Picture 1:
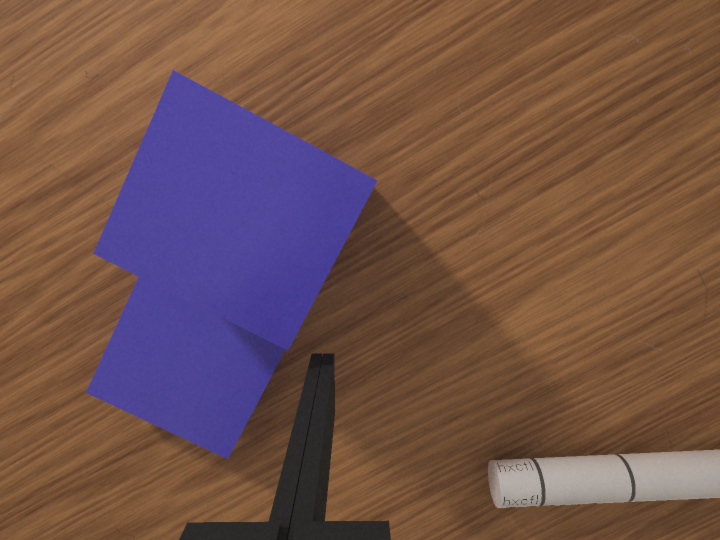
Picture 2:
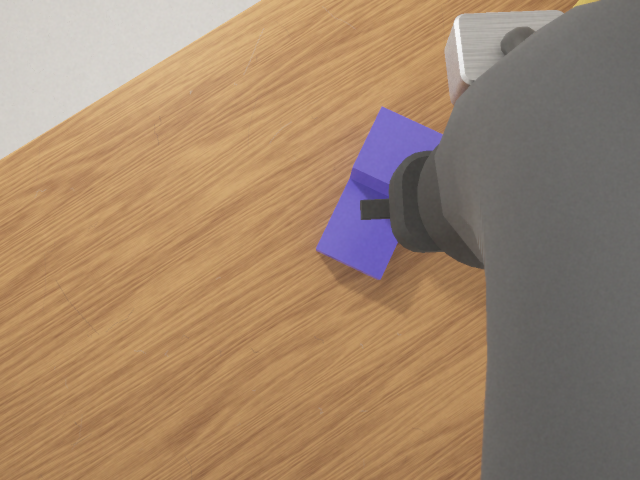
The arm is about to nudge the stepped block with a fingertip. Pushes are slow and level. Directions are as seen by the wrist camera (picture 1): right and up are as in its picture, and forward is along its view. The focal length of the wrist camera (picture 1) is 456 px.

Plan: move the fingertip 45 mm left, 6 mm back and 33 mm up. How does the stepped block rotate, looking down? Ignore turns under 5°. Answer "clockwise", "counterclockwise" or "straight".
straight
